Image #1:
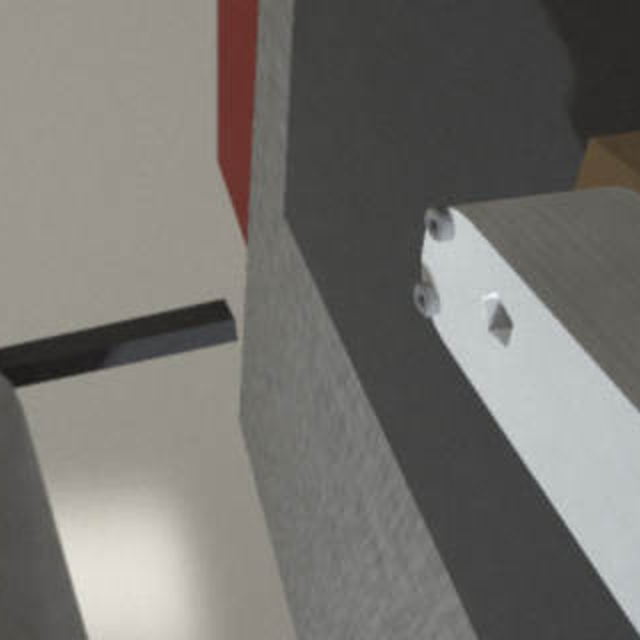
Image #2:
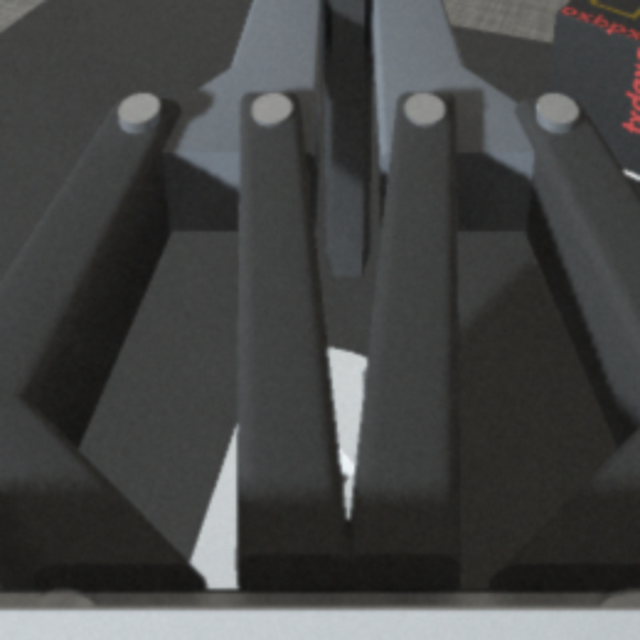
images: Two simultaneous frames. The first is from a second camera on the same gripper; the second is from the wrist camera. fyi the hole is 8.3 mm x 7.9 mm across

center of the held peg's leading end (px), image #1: (229, 319)
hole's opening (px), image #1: (496, 318)
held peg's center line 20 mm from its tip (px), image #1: (117, 343)
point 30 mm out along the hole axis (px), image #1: (294, 337)
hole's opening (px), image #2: (329, 469)
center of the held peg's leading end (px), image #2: (348, 259)
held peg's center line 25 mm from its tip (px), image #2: (348, 145)
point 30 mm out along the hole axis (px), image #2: (334, 326)
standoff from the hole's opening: 39 mm
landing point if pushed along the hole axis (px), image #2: (340, 445)
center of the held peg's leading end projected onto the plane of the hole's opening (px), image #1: (481, 293)

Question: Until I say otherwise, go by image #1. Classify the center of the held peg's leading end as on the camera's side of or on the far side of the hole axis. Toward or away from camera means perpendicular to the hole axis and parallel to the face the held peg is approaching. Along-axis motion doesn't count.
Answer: far side

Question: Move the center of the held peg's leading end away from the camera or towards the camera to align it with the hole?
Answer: towards

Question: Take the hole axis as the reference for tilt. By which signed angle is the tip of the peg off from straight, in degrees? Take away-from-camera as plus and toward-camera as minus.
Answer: +5°

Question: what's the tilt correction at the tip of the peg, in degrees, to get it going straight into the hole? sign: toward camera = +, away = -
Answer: +5°

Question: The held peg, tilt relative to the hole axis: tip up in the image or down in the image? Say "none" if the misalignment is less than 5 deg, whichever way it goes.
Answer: up

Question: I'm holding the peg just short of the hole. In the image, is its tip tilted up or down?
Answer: Up

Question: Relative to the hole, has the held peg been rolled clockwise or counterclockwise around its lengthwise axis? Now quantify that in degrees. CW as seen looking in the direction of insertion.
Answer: 12 deg counterclockwise

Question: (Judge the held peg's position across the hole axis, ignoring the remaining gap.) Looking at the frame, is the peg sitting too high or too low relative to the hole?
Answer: Too high

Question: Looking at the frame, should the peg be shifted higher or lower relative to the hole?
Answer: Lower

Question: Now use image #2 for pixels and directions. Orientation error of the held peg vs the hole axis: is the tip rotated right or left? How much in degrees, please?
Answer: 2 deg right

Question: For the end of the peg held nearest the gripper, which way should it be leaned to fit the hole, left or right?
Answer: right

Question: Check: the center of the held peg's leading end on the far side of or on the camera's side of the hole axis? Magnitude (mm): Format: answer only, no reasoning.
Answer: 4 mm to the far side

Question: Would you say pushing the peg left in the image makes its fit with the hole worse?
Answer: No
